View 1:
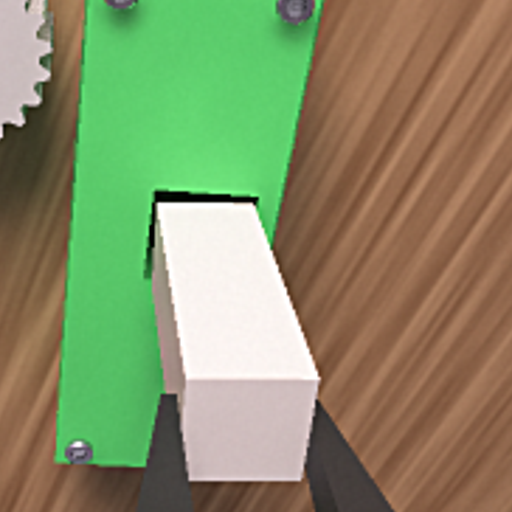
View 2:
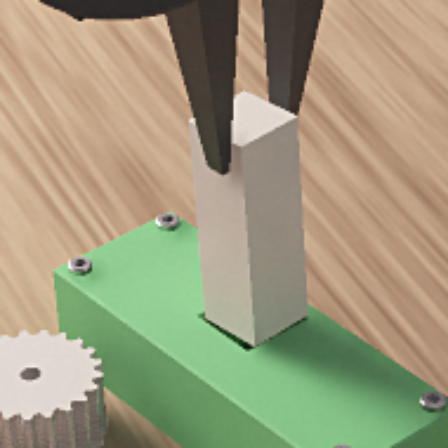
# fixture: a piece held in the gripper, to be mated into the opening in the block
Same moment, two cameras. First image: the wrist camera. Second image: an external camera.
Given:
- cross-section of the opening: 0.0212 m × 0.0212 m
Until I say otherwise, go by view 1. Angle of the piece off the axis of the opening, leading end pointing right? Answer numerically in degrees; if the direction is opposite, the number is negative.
-1

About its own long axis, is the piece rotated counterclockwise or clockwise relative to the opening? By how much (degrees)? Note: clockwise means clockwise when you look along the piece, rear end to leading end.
Counterclockwise, 3 degrees

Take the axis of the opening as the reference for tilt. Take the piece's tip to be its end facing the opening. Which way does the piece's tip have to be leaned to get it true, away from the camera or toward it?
Toward

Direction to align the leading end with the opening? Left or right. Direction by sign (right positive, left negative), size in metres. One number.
-0.0001
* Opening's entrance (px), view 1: [199, 239]
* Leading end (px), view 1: [201, 246]
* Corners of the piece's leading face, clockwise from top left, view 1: [156, 202], [253, 203], [243, 287], [151, 286]
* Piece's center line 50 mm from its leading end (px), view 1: [235, 388]
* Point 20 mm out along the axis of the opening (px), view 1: [210, 291]
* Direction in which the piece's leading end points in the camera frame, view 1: [-0.03, -0.52, 0.85]
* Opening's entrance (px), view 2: [252, 317]
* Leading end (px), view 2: [256, 316]
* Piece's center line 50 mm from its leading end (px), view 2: [245, 156]
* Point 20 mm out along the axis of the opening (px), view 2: [250, 256]
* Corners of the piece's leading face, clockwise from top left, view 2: [205, 318], [257, 287], [308, 314], [255, 346]
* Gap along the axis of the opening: 0.0006 m
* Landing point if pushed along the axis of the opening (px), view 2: [256, 318]
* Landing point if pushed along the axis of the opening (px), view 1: [200, 244]

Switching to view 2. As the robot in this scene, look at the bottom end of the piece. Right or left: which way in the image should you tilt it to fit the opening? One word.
left
